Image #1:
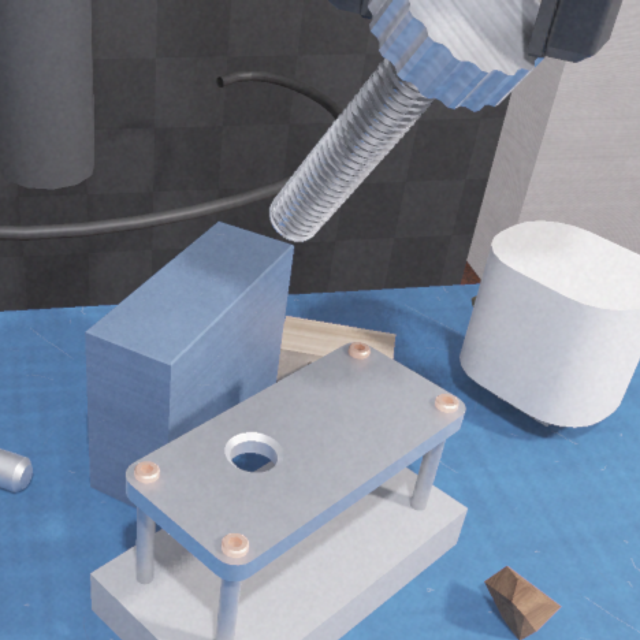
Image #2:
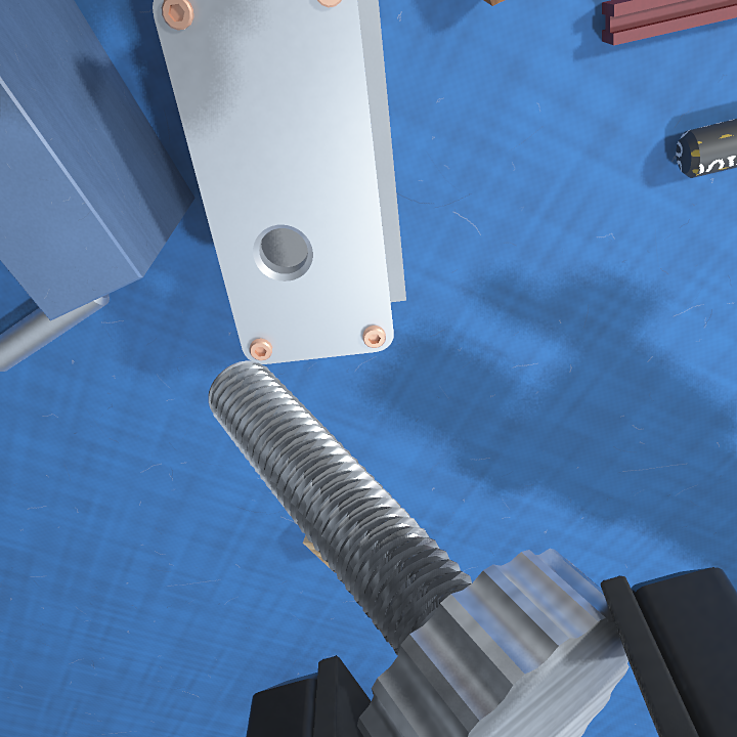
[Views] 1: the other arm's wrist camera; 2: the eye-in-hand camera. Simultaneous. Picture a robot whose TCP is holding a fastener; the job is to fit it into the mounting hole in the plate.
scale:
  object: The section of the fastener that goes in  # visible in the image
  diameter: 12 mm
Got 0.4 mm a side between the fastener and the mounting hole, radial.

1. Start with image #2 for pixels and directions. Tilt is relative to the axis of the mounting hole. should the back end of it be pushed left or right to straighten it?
left

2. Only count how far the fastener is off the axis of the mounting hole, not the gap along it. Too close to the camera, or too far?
Too close.

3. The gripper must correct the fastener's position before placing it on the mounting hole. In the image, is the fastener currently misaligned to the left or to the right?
To the left

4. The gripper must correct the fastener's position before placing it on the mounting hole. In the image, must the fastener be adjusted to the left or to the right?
To the right
